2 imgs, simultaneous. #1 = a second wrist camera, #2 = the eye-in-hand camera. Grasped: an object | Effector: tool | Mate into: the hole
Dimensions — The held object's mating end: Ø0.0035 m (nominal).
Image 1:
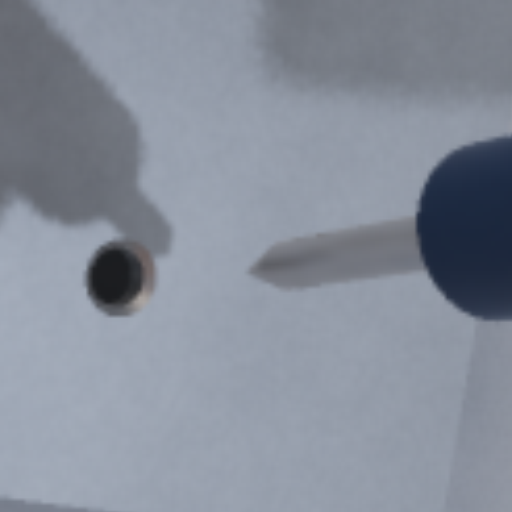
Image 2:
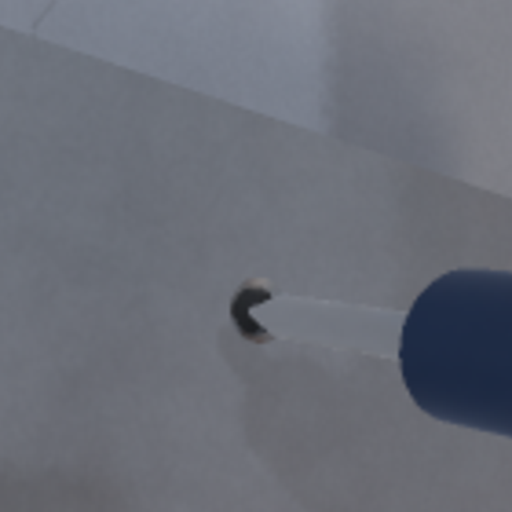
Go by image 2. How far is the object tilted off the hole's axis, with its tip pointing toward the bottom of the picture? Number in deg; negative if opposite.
-9
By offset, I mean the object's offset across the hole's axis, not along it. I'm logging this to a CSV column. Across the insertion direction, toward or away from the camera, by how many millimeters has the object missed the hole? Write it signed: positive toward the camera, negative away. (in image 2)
6.1
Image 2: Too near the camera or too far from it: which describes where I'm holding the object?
Too near the camera.
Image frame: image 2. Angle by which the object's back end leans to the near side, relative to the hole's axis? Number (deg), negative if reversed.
2
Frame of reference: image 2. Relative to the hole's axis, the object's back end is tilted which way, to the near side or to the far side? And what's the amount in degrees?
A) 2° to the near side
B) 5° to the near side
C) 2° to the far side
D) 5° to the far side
A
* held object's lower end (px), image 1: x=250, y=271
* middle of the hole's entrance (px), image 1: x=121, y=277
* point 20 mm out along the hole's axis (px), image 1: x=250, y=301
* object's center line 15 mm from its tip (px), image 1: x=363, y=252
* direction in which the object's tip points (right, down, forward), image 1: [-0.42, 0.15, 0.90]
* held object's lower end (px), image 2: x=250, y=311
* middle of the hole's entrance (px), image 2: x=259, y=310
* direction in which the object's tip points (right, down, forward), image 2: [-0.41, -0.15, 0.90]
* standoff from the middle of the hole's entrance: 9.0 mm
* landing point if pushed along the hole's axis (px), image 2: x=199, y=318
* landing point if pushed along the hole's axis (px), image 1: x=193, y=262
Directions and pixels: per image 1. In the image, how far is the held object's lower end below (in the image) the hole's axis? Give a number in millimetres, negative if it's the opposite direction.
-2.0
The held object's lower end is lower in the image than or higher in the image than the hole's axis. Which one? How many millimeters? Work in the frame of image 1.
2.0 mm higher
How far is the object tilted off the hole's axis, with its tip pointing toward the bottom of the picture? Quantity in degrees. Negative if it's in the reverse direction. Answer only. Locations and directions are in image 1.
9
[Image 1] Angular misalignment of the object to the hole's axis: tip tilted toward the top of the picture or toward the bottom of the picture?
down
